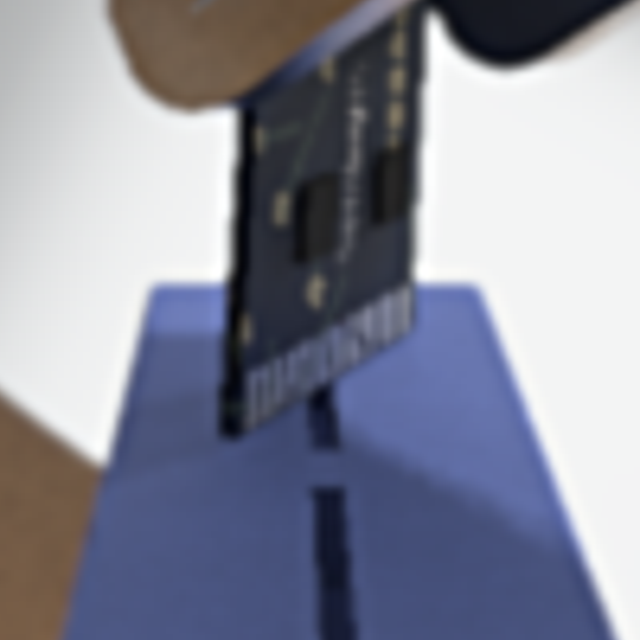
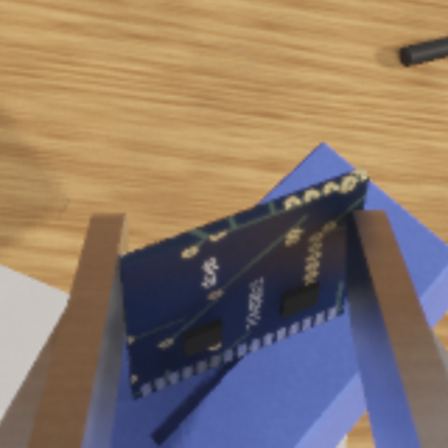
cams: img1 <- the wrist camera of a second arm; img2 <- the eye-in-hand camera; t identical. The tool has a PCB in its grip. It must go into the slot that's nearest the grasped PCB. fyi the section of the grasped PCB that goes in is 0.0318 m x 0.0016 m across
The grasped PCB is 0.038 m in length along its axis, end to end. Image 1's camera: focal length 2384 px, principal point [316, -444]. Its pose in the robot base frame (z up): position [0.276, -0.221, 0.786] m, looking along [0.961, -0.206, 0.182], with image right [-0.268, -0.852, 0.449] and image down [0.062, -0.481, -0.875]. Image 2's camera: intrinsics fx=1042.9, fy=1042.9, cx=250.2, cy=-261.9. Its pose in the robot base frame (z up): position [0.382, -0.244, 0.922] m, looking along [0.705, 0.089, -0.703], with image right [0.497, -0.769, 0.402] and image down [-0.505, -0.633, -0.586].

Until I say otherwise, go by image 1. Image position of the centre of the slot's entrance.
[320, 384]
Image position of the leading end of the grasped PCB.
[323, 380]
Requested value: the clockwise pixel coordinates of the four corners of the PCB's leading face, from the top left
[216, 438], [394, 329], [413, 332], [238, 442]
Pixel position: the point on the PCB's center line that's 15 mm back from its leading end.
[335, 166]
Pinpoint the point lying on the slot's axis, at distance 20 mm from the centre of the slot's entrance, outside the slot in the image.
[321, 98]
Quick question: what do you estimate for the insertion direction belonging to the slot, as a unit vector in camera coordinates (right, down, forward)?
[0.00, 1.00, -0.09]
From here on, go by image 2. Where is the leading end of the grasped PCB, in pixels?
[240, 351]
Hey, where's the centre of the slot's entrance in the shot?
[239, 351]
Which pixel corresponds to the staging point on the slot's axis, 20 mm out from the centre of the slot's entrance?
[240, 277]
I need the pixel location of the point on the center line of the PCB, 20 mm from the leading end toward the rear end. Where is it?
[243, 286]
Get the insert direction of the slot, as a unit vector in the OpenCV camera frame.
[-0.01, 0.82, 0.57]
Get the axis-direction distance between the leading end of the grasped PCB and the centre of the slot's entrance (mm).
0.3
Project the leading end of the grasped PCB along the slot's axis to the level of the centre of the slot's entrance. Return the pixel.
[240, 351]
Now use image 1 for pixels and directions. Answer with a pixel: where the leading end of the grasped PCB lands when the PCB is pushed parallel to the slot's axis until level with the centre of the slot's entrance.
[323, 384]
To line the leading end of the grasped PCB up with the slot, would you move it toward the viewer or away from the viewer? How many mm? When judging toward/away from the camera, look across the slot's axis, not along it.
0.0 mm
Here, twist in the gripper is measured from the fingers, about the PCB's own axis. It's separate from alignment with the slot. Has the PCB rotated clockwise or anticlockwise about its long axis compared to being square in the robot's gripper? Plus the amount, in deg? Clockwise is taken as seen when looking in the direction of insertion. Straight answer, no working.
20° anticlockwise
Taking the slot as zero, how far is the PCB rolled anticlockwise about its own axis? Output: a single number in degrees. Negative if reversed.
-24
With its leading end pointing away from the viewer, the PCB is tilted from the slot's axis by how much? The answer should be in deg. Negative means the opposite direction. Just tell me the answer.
2
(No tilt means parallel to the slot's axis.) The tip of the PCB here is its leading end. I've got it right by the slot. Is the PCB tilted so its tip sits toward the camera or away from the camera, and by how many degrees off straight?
Tip away from the camera, 2°
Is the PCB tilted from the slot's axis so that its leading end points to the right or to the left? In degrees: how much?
3° left
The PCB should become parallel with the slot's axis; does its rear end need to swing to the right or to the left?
left
